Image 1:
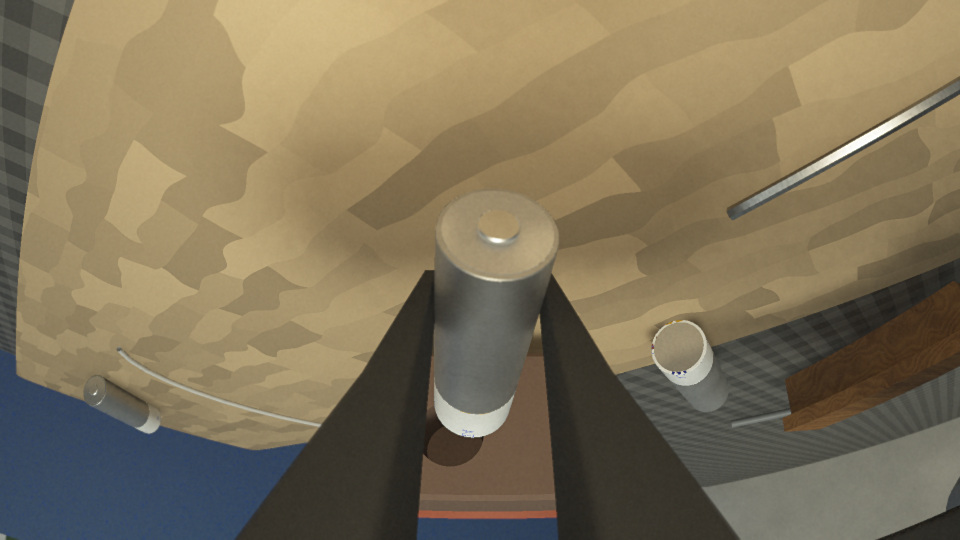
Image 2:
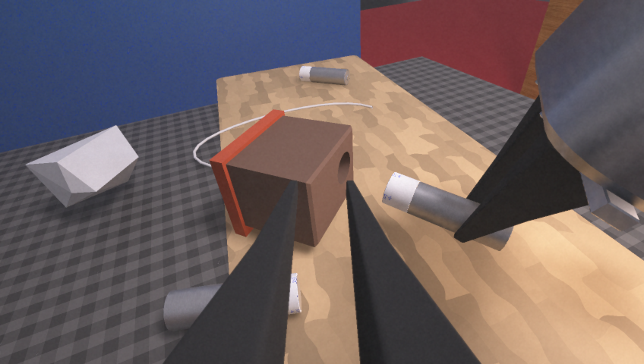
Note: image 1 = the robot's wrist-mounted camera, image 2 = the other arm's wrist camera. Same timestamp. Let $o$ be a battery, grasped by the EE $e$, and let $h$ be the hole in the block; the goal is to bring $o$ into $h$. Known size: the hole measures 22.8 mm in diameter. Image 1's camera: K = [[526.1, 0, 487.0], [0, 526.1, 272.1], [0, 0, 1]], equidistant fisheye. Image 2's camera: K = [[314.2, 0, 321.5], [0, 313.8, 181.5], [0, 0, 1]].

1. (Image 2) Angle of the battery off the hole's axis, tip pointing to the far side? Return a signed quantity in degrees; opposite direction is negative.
-1
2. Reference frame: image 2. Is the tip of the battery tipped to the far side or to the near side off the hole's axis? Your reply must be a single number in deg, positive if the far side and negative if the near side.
-1
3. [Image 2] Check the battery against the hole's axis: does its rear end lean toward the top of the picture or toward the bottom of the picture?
down
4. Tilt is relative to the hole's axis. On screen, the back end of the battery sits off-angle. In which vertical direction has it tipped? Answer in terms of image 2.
Down
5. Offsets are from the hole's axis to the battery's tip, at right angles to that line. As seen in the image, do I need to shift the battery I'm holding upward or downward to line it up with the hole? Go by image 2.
upward
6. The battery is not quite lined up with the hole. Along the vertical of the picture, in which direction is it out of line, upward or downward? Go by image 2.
Downward
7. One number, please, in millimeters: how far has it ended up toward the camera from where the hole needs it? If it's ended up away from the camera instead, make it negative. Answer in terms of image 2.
+5 mm
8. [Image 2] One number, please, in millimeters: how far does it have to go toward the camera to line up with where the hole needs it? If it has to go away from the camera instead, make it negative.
-5 mm
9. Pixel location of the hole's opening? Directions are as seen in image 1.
[450, 433]
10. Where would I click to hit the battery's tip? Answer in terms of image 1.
[472, 402]
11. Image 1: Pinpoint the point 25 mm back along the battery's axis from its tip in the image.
[478, 359]
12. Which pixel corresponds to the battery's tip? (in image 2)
[388, 187]
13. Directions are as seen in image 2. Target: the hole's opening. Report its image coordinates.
[344, 168]
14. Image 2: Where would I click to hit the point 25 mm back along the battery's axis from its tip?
[427, 202]
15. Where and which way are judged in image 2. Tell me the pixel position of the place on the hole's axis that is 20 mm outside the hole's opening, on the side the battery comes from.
[372, 173]
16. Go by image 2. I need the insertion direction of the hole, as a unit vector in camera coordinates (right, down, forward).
[-0.90, -0.20, 0.38]
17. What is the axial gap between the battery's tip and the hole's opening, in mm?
33
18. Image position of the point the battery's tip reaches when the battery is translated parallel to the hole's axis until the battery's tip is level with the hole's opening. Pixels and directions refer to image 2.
[339, 176]
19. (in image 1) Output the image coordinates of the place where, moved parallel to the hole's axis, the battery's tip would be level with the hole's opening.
[474, 428]
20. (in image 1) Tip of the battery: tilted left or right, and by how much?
Left by 5°
